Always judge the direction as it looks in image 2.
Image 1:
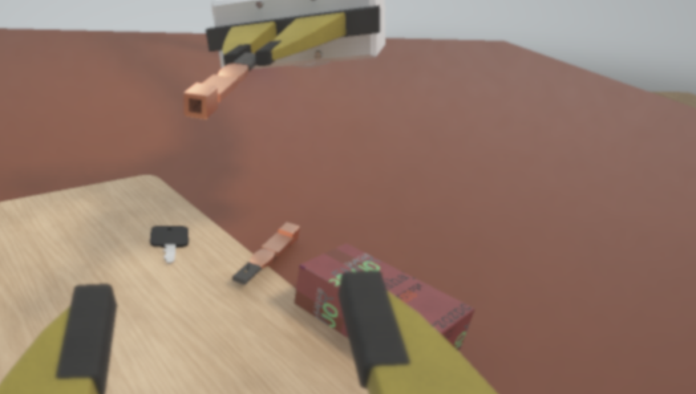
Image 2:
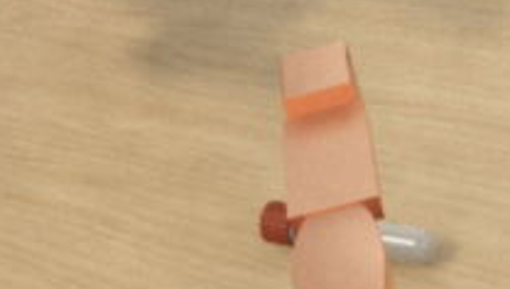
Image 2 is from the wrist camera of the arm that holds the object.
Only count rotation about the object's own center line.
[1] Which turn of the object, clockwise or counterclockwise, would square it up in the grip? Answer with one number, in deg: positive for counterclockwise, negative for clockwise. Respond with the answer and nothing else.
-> -12
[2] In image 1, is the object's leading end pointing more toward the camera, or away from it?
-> Toward
